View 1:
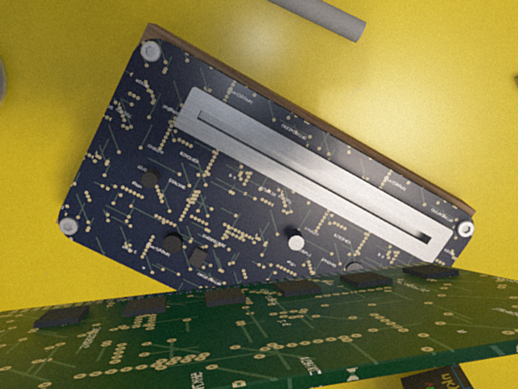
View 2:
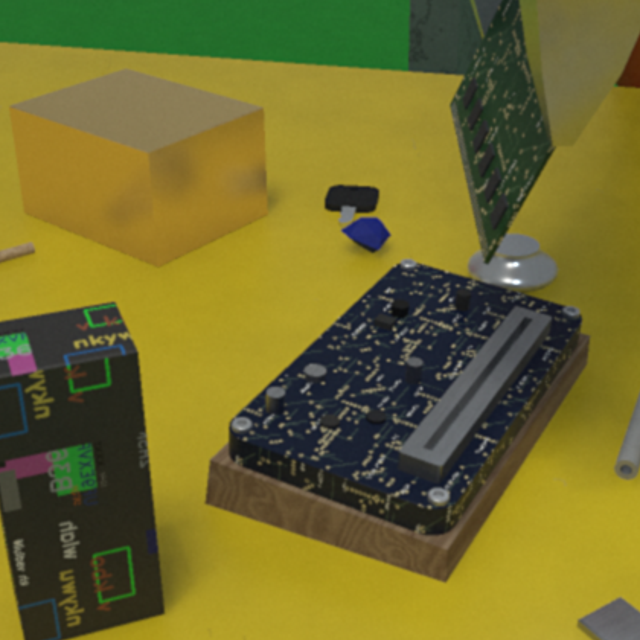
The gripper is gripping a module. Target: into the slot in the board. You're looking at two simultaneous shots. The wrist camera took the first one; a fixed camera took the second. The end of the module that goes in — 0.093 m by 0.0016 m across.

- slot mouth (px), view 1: (319, 180)

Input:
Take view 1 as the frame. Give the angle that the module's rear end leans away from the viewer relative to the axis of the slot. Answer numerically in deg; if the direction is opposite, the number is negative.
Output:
-14

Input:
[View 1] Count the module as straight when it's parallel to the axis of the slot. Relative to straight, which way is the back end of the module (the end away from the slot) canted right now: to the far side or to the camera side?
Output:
Camera side
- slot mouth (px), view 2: (482, 377)

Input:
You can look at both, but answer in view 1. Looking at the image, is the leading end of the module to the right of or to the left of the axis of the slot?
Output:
left

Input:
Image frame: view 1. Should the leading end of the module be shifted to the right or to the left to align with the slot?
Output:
right
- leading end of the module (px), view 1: (233, 287)
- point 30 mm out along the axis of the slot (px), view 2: (493, 302)
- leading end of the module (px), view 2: (467, 178)
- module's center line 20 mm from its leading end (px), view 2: (492, 130)
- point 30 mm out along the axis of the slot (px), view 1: (336, 206)

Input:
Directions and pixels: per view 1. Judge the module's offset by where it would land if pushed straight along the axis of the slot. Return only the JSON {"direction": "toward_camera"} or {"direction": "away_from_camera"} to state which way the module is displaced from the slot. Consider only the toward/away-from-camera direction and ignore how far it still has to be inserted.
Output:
{"direction": "away_from_camera"}

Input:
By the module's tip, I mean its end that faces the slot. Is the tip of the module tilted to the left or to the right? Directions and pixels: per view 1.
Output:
The tip is tilted to the left.
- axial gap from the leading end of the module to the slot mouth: 62 mm
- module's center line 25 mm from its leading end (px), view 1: (252, 314)
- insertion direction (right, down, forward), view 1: [-0.03, -0.27, 0.96]
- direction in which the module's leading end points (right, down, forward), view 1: [-0.18, 0.03, 0.98]
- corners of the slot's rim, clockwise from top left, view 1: (203, 111), (430, 236), (425, 243), (198, 119)
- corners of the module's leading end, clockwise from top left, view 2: (450, 108), (454, 110), (487, 260), (482, 259)
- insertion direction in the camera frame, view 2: [-0.07, 0.85, 0.51]
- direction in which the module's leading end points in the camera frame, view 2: [-0.37, 0.71, 0.60]
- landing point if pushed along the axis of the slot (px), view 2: (448, 333)
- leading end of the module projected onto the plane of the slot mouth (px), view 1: (238, 205)

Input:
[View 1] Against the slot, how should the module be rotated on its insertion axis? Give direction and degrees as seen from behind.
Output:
Clockwise 32°

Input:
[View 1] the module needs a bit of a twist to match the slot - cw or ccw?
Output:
cw
